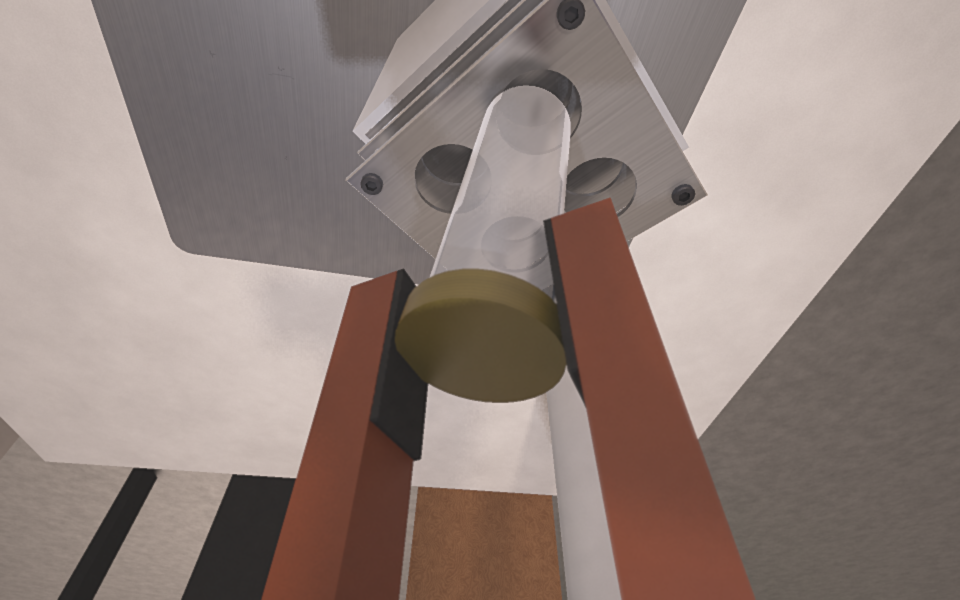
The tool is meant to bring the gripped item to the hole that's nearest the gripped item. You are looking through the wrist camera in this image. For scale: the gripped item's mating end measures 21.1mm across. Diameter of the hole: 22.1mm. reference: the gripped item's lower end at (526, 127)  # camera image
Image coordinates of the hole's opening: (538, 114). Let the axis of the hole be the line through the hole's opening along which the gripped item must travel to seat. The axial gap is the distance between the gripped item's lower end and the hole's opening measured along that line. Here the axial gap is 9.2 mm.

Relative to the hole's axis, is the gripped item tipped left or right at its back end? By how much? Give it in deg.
left, 10°
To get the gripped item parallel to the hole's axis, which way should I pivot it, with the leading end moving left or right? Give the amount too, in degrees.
left, 10°
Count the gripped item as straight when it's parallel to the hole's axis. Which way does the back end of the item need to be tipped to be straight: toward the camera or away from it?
The back end needs to be tipped toward the camera.
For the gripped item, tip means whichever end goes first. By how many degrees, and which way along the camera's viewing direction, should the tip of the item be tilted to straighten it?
2° away from the camera
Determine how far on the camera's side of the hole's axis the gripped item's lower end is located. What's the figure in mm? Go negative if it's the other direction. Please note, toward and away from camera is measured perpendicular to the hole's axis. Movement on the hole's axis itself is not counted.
1.4
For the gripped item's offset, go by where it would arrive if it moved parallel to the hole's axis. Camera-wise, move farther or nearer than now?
Farther
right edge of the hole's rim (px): (581, 104)
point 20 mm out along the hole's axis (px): (545, 149)
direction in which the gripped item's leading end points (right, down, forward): [0.17, -0.73, 0.66]
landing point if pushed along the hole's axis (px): (524, 112)
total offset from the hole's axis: 3.7 mm
